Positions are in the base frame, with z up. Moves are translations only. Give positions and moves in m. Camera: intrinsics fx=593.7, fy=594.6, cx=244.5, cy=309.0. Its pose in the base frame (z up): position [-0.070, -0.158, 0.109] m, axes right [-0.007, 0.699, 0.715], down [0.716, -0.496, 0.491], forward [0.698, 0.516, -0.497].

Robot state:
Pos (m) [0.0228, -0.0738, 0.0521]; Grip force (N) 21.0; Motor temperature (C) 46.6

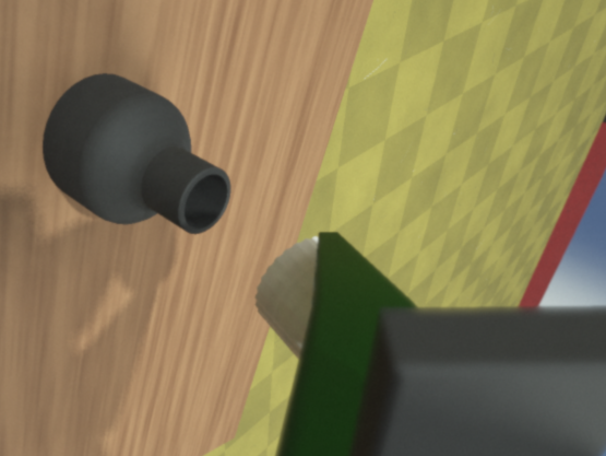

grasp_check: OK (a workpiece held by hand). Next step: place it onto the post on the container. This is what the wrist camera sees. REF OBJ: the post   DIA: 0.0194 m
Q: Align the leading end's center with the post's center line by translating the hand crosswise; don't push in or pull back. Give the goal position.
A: [0.0217, -0.0682, 0.0521]
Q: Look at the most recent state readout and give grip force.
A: 21.0 N
